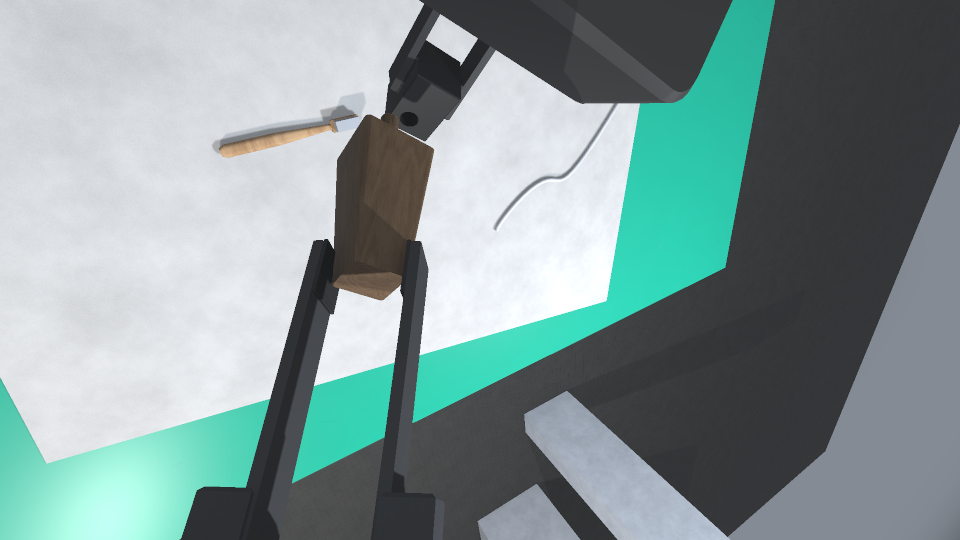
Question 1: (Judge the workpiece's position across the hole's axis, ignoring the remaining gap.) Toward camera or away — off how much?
14.4 mm toward the camera.
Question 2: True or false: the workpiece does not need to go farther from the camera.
False
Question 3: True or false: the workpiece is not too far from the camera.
True
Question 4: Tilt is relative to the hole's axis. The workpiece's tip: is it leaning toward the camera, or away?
away
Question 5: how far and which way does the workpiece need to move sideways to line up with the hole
8.7 mm right
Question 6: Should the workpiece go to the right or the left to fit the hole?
It should go to the right.
